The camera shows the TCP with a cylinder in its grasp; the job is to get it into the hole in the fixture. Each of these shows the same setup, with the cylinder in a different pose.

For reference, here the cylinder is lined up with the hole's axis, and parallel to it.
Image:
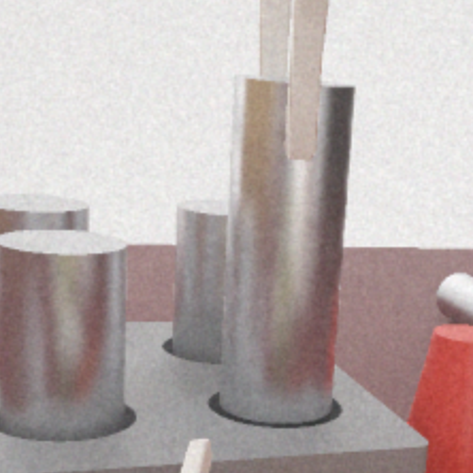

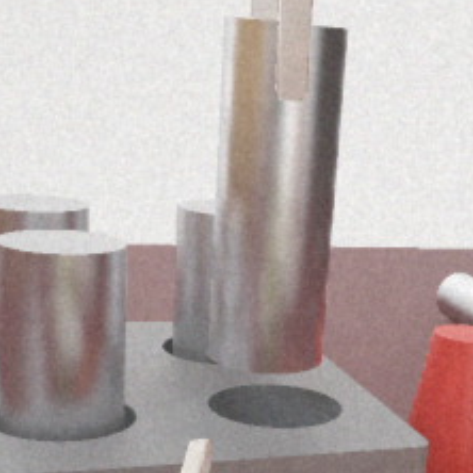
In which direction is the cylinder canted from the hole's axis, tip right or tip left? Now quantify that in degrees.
0°

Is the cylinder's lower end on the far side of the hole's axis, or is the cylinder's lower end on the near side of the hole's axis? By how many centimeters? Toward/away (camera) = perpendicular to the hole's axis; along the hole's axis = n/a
near side, 0.05 cm
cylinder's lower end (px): (265, 356)
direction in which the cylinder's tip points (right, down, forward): [-0.10, 0.95, 0.31]
